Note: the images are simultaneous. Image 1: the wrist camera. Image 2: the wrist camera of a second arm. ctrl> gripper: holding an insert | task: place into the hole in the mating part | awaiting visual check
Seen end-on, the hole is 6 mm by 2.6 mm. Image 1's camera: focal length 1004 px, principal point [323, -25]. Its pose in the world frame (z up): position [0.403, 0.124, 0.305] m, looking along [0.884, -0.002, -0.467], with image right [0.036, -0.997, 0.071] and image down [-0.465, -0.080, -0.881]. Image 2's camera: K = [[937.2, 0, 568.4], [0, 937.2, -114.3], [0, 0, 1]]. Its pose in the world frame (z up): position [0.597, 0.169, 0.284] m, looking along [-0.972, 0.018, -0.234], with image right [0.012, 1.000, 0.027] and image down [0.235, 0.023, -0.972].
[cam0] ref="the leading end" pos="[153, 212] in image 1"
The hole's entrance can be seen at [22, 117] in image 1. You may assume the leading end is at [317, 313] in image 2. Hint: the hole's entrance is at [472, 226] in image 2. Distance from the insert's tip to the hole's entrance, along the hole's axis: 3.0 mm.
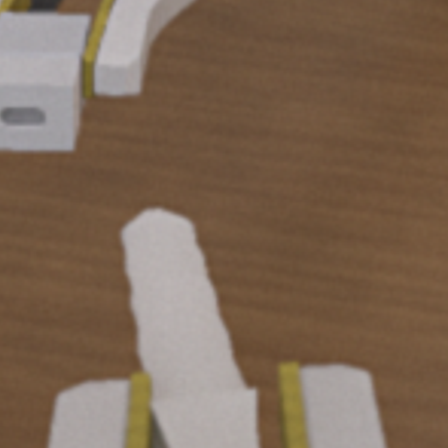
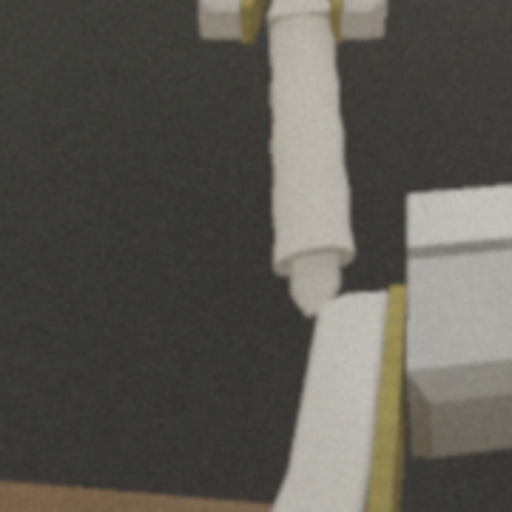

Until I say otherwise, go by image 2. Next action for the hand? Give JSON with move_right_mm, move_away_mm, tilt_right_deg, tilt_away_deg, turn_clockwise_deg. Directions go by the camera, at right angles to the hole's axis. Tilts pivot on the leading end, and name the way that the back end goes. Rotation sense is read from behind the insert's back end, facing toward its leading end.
{"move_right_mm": 16.4, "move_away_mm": -13.6, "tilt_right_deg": 8, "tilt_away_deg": 12, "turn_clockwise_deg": 1}

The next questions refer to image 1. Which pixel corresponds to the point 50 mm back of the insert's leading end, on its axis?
[205, 432]

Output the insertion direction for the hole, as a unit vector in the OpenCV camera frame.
[-0.12, -0.37, 0.92]

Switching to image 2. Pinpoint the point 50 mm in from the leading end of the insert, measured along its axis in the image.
[301, 21]

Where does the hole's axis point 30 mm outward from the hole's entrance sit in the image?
[460, 76]

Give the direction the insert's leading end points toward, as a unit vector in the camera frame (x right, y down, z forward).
[0.26, 0.54, -0.80]

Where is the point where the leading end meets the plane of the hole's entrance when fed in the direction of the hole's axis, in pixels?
[314, 334]

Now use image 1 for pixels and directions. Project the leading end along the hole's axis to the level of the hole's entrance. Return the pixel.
[154, 199]

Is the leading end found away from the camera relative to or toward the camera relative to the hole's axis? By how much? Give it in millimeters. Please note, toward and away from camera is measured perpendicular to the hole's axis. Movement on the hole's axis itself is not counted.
away, 9.7 mm

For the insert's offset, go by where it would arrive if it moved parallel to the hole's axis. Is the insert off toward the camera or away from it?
away
